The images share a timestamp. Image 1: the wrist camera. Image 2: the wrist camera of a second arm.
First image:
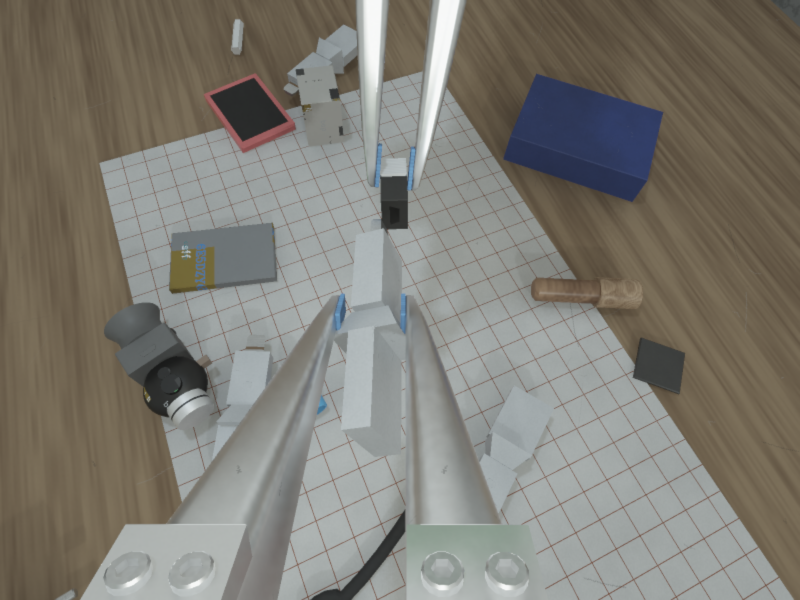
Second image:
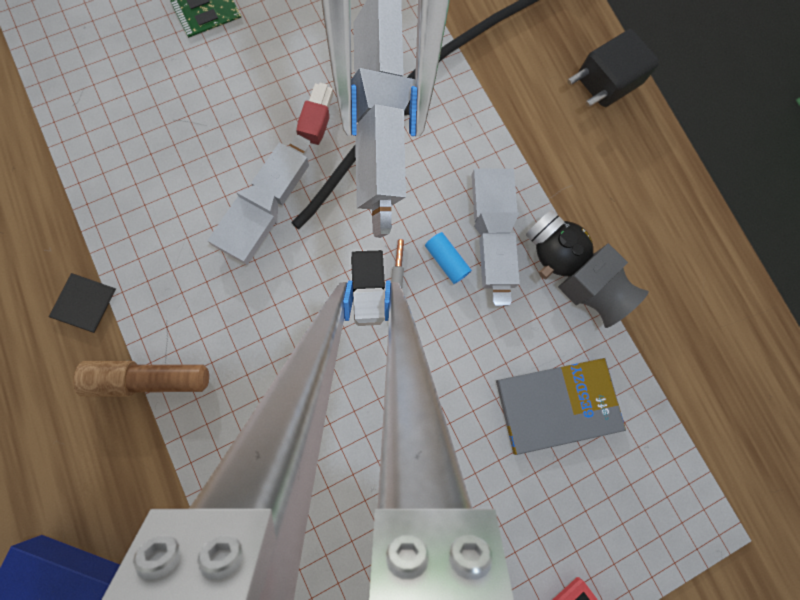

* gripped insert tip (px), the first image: [380, 224]
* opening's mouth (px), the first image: [394, 215]
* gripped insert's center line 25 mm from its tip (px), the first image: [378, 277]
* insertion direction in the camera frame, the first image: [-0.03, -0.84, 0.54]
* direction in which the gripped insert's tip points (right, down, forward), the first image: [0.00, -0.82, 0.58]
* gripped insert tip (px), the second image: [381, 235]
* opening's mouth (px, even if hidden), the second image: [366, 255]
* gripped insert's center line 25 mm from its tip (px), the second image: [379, 166]
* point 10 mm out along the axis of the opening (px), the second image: [364, 227]
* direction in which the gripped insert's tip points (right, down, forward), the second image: [0.03, 1.00, -0.09]
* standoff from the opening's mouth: 6 mm
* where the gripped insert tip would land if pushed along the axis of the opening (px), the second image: [382, 253]
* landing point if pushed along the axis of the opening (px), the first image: [380, 212]
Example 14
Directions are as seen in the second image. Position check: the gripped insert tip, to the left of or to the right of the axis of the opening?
right
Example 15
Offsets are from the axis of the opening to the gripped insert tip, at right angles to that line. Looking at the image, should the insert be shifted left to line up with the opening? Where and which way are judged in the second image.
Yes
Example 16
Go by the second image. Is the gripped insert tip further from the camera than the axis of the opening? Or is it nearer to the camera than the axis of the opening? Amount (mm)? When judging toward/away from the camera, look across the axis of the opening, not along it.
nearer, 2 mm
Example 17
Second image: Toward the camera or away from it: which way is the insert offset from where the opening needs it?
Toward
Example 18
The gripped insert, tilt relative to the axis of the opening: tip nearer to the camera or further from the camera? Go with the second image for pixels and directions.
further
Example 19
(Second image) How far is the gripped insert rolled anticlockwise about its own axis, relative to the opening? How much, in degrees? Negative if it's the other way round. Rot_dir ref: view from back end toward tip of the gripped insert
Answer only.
19
